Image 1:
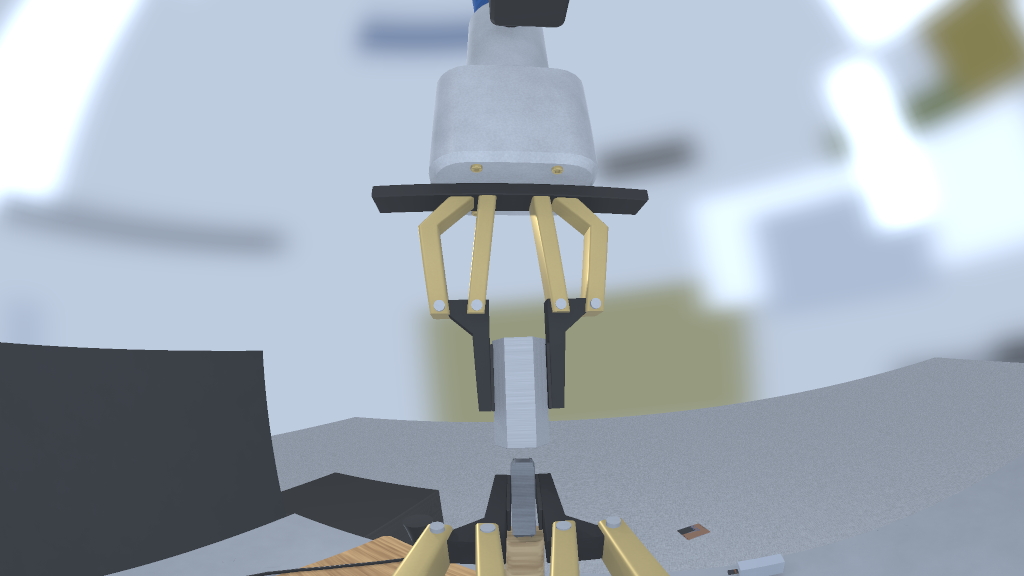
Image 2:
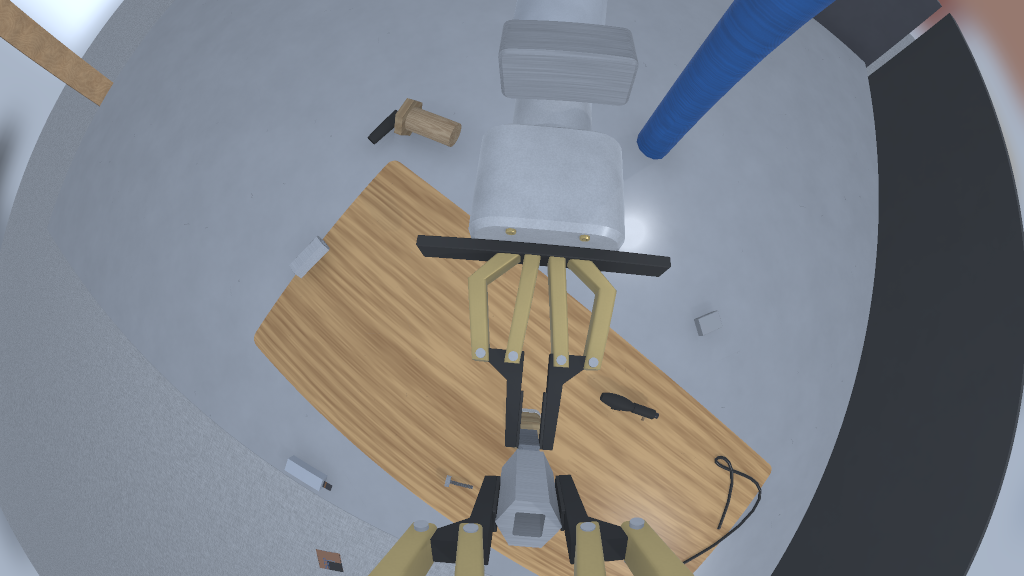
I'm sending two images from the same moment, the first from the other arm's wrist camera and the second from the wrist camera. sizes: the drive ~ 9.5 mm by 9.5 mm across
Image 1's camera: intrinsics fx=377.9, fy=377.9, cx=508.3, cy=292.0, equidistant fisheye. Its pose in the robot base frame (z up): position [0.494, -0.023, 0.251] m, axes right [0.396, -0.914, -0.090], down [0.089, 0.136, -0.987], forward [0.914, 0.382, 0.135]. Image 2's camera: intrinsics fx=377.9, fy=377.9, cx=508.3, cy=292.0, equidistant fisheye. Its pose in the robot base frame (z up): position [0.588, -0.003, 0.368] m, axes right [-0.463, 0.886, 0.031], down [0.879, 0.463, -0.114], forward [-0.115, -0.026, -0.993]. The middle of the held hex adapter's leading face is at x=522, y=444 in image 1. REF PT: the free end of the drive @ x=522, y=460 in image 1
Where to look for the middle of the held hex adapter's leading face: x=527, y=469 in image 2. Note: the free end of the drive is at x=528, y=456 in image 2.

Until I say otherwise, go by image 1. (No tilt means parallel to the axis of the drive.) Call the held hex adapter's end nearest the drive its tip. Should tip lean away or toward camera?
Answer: away

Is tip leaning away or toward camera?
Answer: toward

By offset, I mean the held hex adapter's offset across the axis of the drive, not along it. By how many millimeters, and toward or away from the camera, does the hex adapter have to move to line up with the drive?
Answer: 4.7 mm toward the camera.

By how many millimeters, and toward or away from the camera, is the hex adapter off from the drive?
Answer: 4.7 mm away from the camera.

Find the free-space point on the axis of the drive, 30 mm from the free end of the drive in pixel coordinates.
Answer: x=520, y=387

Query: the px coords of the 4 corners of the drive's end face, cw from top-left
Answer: x=512, y=457, x=531, y=457, x=532, y=463, x=512, y=463

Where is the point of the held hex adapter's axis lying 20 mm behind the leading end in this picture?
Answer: x=520, y=396

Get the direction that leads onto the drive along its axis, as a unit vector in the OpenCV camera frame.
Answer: [0.03, 0.99, -0.14]

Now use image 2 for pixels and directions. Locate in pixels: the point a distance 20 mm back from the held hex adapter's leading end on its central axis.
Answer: x=528, y=491

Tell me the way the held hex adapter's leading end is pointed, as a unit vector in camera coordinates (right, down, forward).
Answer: [0.04, 0.01, 1.00]

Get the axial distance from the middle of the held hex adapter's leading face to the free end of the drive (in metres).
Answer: 0.0054

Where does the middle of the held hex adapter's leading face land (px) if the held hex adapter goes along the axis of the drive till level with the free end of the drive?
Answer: x=527, y=465

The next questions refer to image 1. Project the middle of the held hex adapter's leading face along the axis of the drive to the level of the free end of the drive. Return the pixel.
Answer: x=522, y=457
